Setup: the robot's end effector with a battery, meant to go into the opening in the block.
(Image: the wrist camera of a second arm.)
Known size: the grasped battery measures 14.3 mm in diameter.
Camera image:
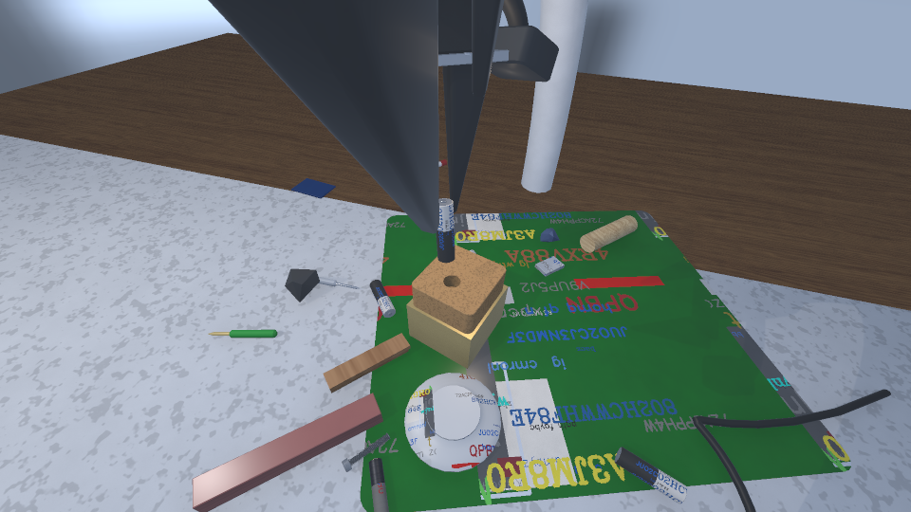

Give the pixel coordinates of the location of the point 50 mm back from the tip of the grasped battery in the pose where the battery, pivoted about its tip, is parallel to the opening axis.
[447, 207]

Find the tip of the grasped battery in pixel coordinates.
[446, 258]

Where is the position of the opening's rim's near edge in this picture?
[451, 287]

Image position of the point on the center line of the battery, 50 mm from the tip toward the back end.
[443, 201]

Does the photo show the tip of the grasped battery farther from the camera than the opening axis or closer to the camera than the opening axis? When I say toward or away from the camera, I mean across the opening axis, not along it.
Closer

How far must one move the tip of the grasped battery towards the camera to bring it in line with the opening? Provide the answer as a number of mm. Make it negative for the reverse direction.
-17

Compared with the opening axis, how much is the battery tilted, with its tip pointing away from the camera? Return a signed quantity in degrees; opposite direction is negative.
-10

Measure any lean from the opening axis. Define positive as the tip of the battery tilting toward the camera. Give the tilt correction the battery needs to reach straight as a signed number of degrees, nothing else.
-10

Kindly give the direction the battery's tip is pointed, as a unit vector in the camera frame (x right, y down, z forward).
[0.03, 0.84, 0.54]

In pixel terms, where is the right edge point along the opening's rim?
[460, 281]

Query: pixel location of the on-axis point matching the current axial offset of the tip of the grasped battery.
[453, 244]

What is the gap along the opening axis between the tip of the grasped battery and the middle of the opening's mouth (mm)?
46 mm

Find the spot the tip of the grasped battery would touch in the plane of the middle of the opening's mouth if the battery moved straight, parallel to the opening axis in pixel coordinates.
[445, 295]

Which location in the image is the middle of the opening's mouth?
[451, 281]

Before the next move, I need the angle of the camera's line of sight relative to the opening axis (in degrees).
43 degrees

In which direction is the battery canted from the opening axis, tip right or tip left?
Right
